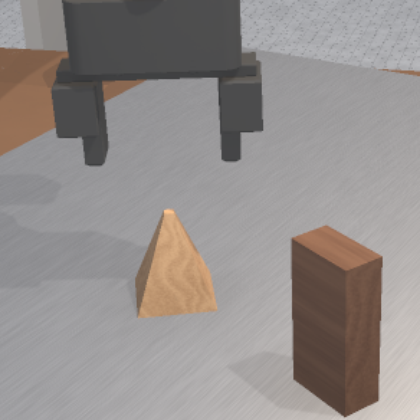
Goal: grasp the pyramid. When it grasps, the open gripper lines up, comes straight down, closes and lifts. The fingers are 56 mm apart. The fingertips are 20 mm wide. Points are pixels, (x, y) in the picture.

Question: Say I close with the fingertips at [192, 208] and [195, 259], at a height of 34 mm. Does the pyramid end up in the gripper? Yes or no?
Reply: Yes
